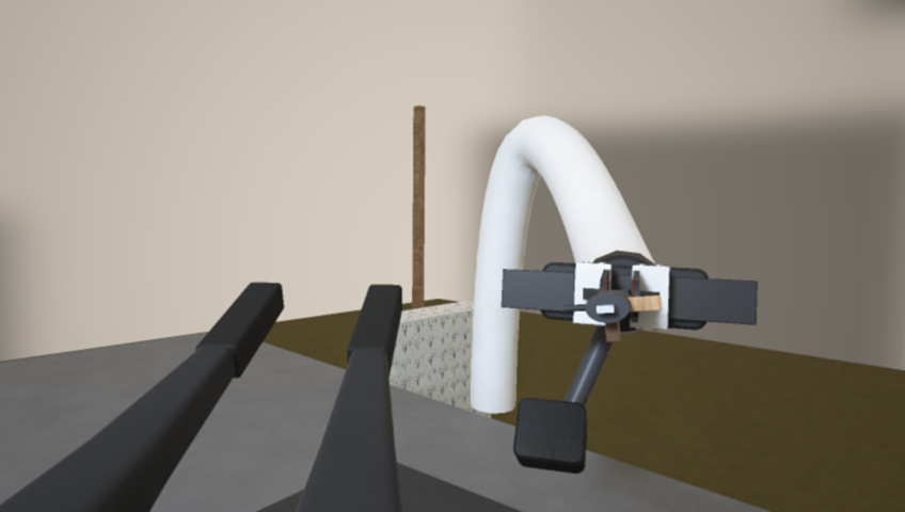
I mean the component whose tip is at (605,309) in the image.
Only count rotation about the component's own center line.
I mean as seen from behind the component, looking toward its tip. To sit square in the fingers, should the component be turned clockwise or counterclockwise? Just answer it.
counterclockwise
